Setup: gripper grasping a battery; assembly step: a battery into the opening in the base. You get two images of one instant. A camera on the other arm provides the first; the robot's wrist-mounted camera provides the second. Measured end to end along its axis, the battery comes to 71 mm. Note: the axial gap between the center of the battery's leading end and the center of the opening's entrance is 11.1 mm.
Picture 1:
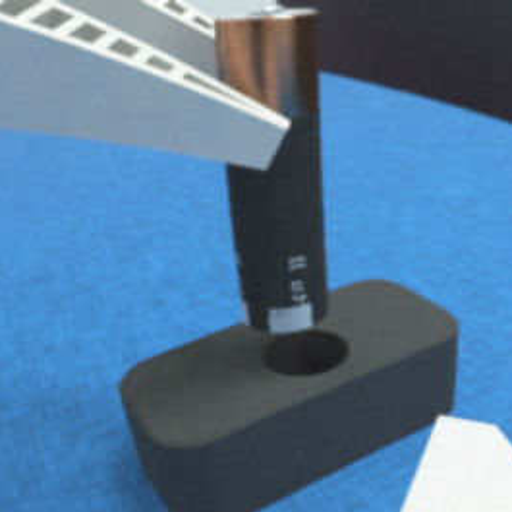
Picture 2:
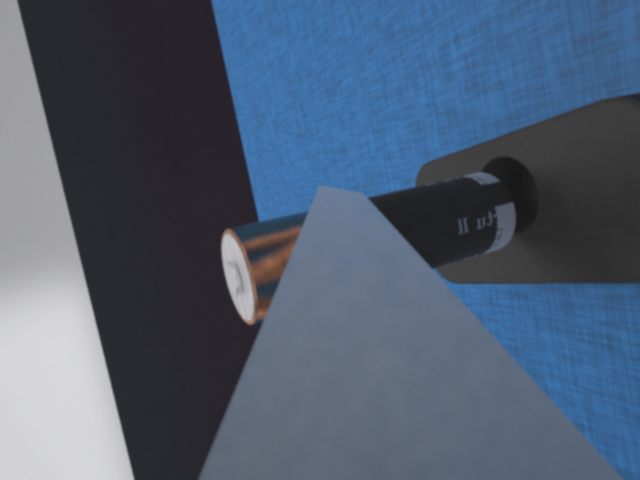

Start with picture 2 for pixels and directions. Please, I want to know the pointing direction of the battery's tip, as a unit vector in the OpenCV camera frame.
[0.89, -0.22, 0.40]
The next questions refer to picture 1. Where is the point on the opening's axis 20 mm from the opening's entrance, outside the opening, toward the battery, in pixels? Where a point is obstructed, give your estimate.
[299, 279]
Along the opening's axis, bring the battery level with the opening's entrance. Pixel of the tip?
[289, 351]
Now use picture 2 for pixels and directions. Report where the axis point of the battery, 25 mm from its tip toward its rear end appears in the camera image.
[409, 231]
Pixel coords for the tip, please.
[485, 211]
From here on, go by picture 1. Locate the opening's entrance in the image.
[305, 351]
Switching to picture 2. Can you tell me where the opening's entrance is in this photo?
[506, 195]
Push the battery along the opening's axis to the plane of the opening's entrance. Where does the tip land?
[516, 203]
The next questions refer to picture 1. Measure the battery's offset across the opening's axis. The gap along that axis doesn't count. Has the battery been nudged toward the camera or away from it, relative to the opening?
Away from it
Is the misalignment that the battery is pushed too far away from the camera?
Yes
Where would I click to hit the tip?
[285, 312]
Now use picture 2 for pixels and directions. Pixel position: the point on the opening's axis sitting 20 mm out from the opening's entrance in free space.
[450, 210]
